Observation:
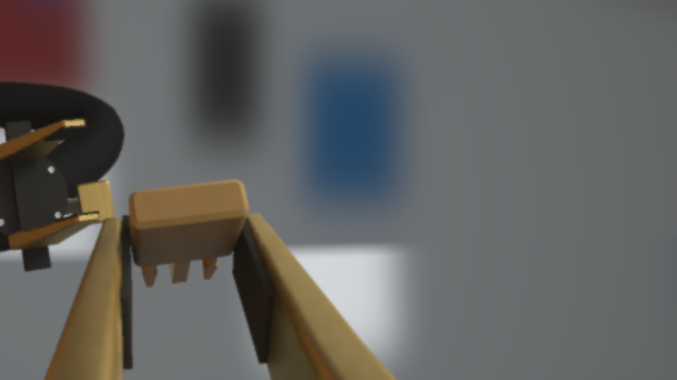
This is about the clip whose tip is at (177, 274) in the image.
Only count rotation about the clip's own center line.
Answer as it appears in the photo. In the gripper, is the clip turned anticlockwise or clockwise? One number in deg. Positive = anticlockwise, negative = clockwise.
6
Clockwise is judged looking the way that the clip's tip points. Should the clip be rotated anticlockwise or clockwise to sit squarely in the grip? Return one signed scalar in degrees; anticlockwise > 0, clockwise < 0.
-6
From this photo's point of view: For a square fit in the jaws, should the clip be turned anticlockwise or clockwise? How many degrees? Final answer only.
Clockwise, 6°
